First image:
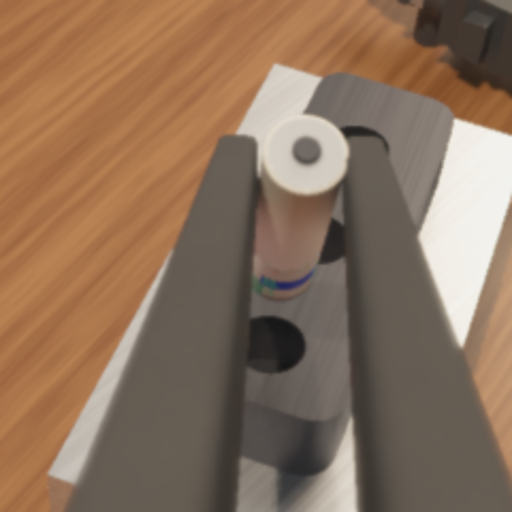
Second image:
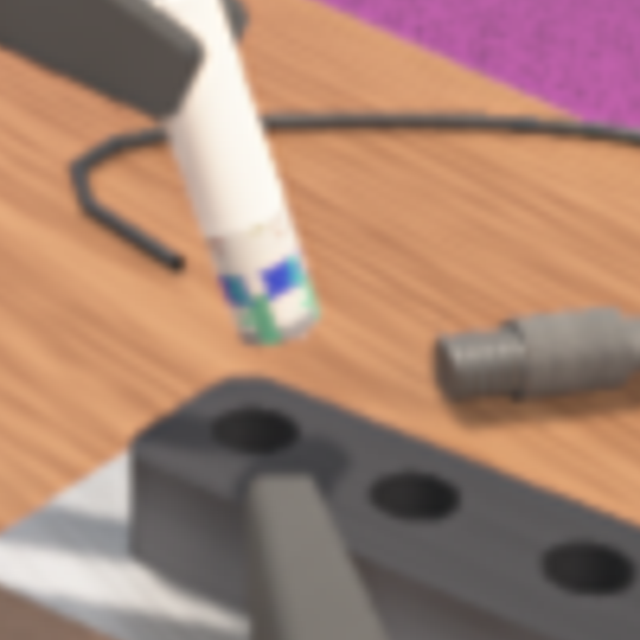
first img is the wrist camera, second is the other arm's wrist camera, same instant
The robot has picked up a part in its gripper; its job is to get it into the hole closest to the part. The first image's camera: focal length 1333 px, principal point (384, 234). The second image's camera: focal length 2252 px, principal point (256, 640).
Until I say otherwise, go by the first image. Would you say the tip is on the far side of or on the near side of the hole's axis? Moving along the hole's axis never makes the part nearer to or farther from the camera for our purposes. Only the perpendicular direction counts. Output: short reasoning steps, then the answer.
The first image: tip at (279, 269), hole at (269, 344)
The second image: tip at (280, 329), hole at (254, 430)
Let g be the gap along the axis, d the offset away from the first image's camera, and s the offset to the right in the first image
s ≈ -0.2 mm
In the first image it looks 11.4 mm out along the axis: 0.61 g + 0.8 d = 11.4
In the second image it looks 12.6 mm out along the axis: 0.86 g - 0.19 d - 0.48 s = 12.6
Solving: g = 15.1 mm, d = 2.7 mm
Final answer: Far side
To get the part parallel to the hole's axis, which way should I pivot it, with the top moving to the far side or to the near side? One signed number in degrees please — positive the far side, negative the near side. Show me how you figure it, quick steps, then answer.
If it were straight, the part would be seen about 40° from end-on
It's seen about 19° from end-on
Its top leans 40 - 19 = 21° to the near side, so its tip points to the far side
Final answer: 21
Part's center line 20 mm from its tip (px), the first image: (289, 223)
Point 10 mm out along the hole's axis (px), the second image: (258, 361)
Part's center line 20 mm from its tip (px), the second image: (230, 180)
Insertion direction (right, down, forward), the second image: [-0.04, 0.80, 0.59]
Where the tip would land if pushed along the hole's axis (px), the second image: (275, 434)
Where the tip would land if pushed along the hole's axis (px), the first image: (270, 330)
